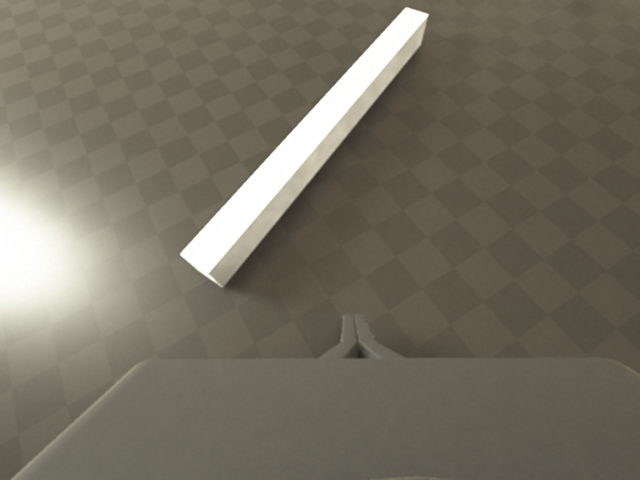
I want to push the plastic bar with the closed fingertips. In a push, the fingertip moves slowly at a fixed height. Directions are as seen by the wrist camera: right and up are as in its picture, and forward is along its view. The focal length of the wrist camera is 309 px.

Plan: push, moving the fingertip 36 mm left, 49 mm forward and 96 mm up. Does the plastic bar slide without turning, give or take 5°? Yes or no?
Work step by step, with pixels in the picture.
The push goes from [353, 329] to [287, 155].
In the picture, it goes mostly up.
The center of mass is at [330, 123].
The push's line passes left of the center of mass.
Pushing up, left of the center of mass, turns it clockwise.
Answer: No
